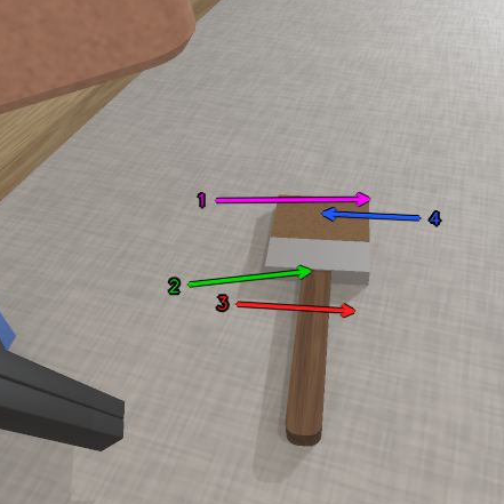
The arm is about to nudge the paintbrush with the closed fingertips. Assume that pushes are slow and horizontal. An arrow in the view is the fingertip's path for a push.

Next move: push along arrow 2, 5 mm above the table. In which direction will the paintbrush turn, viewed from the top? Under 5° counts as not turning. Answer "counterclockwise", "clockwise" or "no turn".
no turn
